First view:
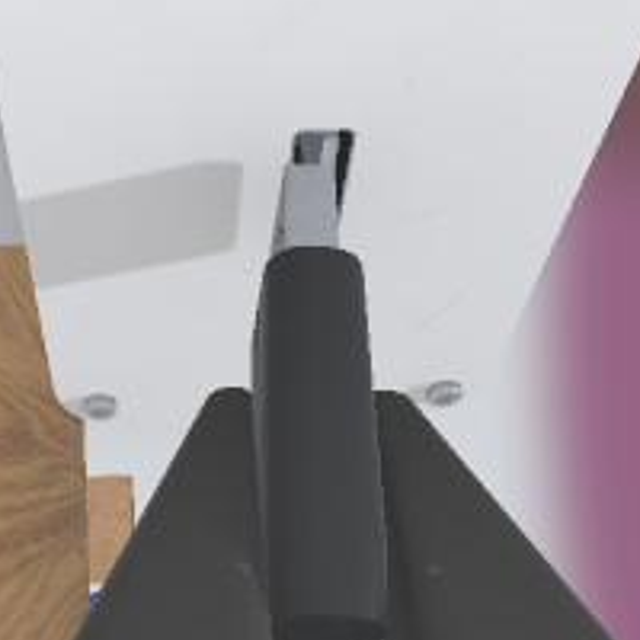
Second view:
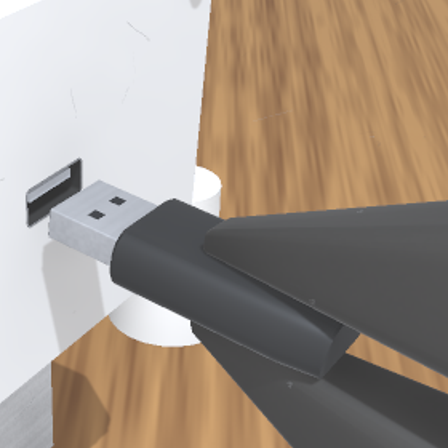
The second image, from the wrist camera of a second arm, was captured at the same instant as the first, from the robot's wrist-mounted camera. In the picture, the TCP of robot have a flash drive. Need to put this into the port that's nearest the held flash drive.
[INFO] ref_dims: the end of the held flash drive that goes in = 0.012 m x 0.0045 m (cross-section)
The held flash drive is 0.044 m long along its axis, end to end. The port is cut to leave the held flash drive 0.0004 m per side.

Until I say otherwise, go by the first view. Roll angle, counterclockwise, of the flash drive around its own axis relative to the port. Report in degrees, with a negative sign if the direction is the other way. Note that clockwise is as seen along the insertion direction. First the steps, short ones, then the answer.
Across its tip, its midline runs from (276, 210) to (323, 212)
Matched to the port, that would run from (276, 210) to (323, 211)
So it's rolled about 2° clockwise
Final answer: -2

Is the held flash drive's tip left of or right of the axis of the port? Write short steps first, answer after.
Tip at (300, 211), port at (316, 184)
Gap along the axis ≈ 2.7 mm
Pushed straight in, it lands at (296, 191)
Its miss has a component of 20.9 px left
Scale that way ≈ 10.54 px/mm
Offset = 20.9 / 10.54 = 2.0 mm
Final answer: left

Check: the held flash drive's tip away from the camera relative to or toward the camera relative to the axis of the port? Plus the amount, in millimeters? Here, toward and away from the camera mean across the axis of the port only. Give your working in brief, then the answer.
The first view: tip at (300, 211), port at (316, 184)
The second view: tip at (73, 207), port at (54, 192)
Let g be the gap along the axis, d the offset away from the first view's camera, and s the offset to the right in the first view
s ≈ -2.0 mm
In the first view it looks 2.1 mm out along the axis: 0.7 g + 0.72 d + 0.01 s = 2.1
In the second view it looks 1.1 mm across the axis (down is positive): -0.72 d - 0.69 s = 1.1
Solving: g = 2.6 mm, d = 0.4 mm
Final answer: away, 0.4 mm

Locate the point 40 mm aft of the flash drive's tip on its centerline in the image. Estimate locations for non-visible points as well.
(314, 607)

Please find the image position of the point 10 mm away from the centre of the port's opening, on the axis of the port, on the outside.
(331, 261)

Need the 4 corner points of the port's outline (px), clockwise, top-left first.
(296, 133), (353, 130), (335, 230), (284, 232)

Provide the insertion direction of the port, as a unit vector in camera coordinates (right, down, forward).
[-0.03, -0.83, 0.56]

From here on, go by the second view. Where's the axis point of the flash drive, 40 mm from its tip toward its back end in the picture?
(323, 321)

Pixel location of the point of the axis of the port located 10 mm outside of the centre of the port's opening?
(112, 212)

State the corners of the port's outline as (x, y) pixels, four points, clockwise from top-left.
(26, 192), (80, 158), (80, 192), (28, 227)

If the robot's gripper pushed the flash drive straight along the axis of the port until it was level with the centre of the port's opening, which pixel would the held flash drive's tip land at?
(58, 202)

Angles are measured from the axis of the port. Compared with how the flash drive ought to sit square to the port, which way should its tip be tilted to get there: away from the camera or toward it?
Away from the camera

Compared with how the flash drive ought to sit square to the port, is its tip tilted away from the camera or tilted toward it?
Toward it
